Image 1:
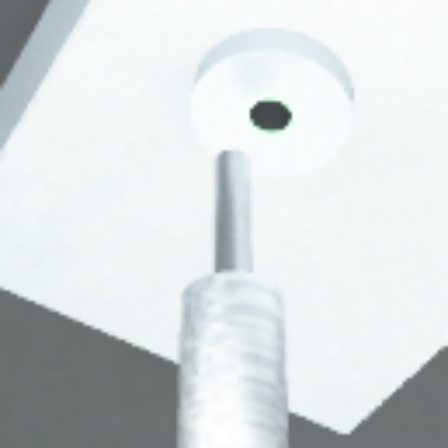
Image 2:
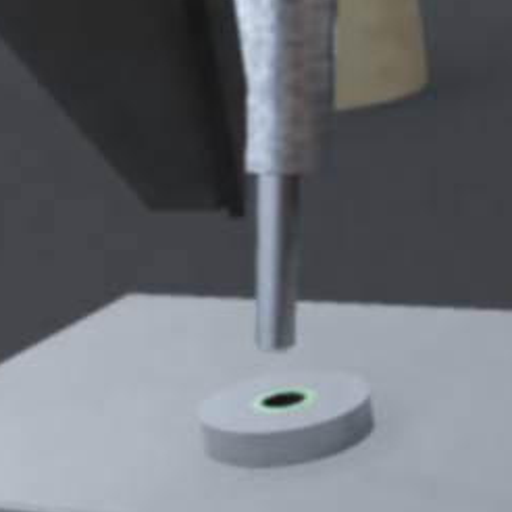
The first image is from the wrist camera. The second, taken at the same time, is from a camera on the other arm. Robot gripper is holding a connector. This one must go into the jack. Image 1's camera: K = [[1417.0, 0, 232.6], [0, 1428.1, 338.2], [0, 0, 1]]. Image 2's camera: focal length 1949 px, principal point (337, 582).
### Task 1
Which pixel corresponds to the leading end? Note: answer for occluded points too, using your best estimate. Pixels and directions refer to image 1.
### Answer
(233, 156)
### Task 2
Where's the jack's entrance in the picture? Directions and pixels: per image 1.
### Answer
(270, 115)
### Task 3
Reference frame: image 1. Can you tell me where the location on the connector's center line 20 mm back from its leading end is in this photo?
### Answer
(233, 318)
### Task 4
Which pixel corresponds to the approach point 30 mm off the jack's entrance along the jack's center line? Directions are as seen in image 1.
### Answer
(245, 324)
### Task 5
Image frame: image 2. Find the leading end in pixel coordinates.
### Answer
(275, 349)
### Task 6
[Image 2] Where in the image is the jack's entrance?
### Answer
(283, 400)
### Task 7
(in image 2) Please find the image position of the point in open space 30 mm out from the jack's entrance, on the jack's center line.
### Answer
(237, 106)
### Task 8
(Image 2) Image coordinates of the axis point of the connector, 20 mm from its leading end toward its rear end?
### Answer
(279, 144)
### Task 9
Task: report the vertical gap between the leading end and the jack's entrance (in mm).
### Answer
6.6
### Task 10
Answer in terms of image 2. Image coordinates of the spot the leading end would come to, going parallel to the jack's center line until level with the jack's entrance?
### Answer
(284, 411)
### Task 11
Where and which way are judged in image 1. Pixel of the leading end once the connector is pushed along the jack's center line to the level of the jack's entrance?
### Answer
(239, 115)
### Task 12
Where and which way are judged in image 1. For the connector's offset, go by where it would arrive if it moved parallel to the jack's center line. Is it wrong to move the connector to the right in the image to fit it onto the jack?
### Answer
No
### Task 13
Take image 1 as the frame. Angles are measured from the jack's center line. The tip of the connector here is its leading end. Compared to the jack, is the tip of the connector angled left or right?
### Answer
Left.
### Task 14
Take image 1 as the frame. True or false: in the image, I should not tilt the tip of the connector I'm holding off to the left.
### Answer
True
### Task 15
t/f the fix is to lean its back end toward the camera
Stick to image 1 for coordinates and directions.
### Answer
true
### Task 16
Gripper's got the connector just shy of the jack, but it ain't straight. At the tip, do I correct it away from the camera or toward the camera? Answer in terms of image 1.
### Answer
Away
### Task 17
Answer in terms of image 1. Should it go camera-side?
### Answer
Yes.
